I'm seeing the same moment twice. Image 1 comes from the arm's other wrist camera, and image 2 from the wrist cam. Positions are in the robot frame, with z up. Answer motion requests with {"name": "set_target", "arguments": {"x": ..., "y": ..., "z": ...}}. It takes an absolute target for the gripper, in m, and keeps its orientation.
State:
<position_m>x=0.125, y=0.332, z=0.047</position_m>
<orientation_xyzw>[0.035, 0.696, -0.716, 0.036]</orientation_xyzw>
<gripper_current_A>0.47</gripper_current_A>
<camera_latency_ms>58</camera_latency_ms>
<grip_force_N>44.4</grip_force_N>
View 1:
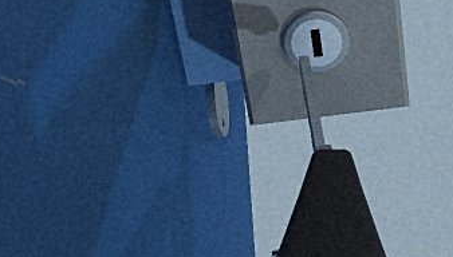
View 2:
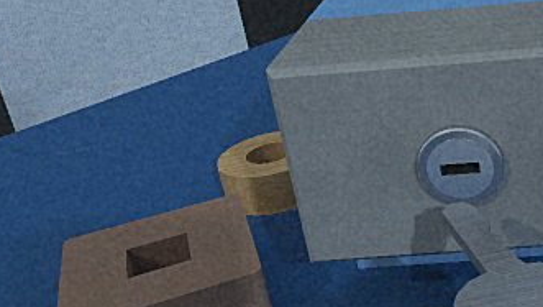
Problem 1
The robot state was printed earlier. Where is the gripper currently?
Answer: x=0.125, y=0.332, z=0.047
